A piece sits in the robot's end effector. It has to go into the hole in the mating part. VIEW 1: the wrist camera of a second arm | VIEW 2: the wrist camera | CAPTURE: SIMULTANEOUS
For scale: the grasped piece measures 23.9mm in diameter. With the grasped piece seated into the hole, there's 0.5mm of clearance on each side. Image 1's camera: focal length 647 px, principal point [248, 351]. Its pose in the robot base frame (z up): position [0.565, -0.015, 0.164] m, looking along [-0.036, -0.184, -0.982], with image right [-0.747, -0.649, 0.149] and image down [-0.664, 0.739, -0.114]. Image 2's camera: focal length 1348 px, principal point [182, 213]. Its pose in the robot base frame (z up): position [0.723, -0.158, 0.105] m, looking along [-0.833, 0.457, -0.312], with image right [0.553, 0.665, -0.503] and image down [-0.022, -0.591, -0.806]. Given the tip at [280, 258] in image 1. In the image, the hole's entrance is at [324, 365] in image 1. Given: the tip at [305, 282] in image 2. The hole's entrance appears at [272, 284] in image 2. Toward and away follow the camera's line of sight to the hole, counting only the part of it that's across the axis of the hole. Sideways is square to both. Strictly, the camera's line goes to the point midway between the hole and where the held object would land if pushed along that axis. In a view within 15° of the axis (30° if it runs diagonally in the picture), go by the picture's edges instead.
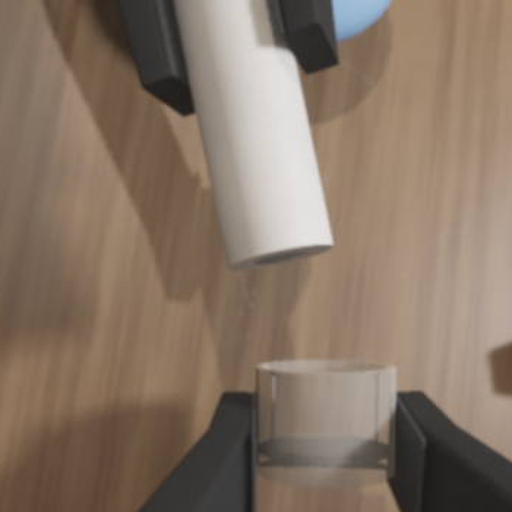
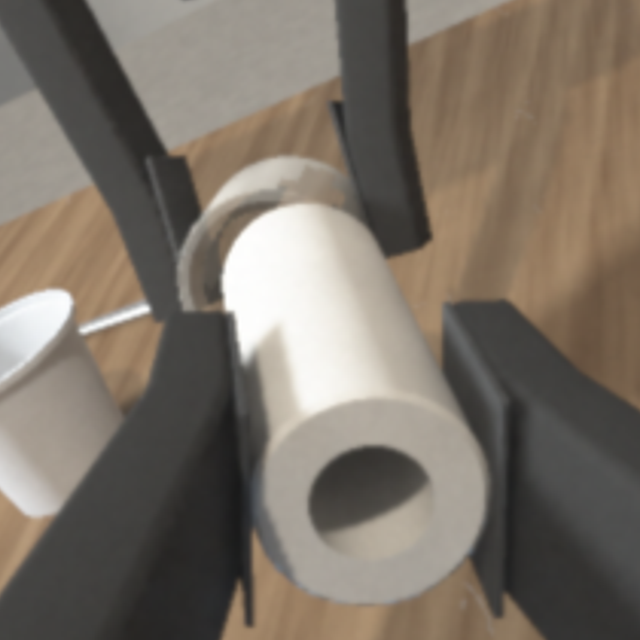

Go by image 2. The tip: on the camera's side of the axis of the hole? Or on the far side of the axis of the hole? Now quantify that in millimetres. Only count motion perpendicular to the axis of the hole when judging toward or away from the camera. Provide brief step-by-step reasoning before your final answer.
Image 2: tip at [305, 282], hole at [272, 284]
Image 1: tip at [280, 258], hole at [324, 365]
Let g be the gap along the axis, d the offset away from image 2's camera, and s the offset to the right in image 2
s ≈ 4.5 mm
In image 2 it looks -2.2 mm out along the axis: 0.34 g + 0.94 d - 0.03 s = -2.2
In image 1 it looks 23.9 mm out along the axis: 1.0 g + 0.08 d + 0.05 s = 23.9
Solving: g = 24.6 mm, d = -11.1 mm
Answer: Camera's side, 11.1 mm
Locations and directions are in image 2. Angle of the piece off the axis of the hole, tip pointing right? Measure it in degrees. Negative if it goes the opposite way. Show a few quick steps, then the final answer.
Tip at [305, 282]
50 mm back along its center line: [348, 426]
If it were straight, that would be at [252, 420]
The difference has a component of 90.6 px right
At about 9.06 px/mm, that's 90.6 / 9.06 = 10.0 mm
Its rear end leans asin(10.0 / 50) = 12° that way, so its tip points left
Answer: -12
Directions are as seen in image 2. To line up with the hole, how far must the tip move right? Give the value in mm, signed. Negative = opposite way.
-4.5
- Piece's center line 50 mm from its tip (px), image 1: [235, 38]
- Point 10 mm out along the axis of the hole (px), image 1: [324, 322]
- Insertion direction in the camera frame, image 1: [0.00, 1.00, 0.08]
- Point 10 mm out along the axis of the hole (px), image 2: [264, 303]
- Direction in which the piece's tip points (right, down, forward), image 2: [-0.01, -0.27, 0.96]
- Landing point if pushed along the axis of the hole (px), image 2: [322, 236]
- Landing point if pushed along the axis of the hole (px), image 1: [280, 368]
